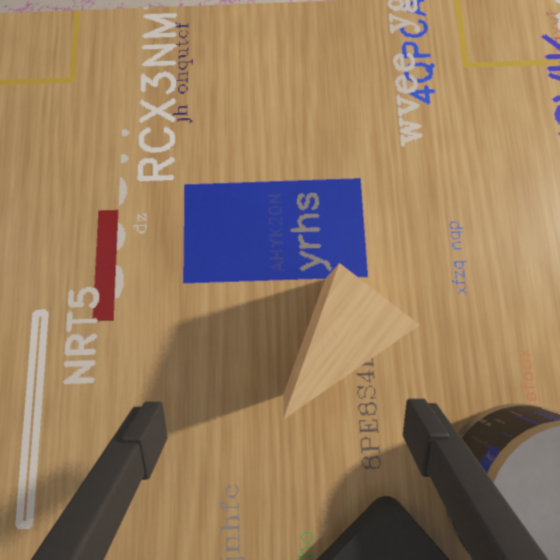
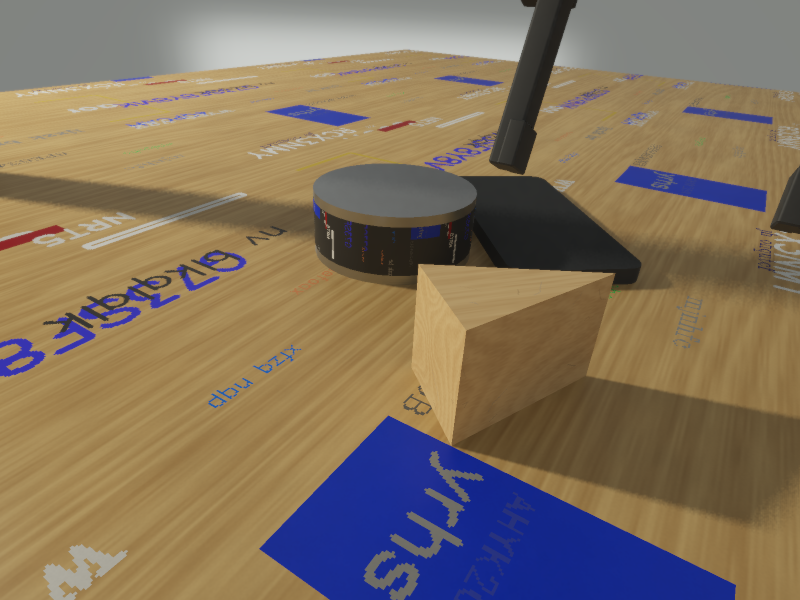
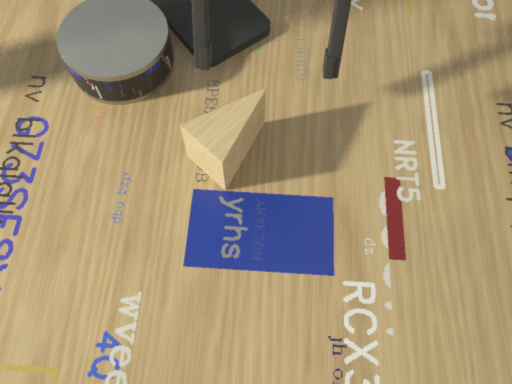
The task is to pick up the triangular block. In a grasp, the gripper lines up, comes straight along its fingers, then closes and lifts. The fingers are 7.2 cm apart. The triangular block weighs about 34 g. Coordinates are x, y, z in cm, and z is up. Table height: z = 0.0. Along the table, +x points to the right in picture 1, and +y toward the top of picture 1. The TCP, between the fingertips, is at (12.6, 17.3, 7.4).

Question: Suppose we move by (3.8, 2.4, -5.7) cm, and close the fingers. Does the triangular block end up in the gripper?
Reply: Yes

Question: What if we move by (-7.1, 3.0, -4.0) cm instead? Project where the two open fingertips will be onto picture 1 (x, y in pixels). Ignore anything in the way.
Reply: (44, 321) and (205, 319)

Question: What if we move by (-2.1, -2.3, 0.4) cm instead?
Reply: (81, 509) and (338, 507)

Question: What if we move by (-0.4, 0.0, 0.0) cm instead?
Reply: (151, 420) and (388, 417)

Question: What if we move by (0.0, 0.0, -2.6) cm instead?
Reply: (190, 400) and (377, 397)

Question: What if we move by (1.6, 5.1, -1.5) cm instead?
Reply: (231, 263) and (424, 260)

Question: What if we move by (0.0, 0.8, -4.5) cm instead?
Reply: (203, 371) and (364, 369)
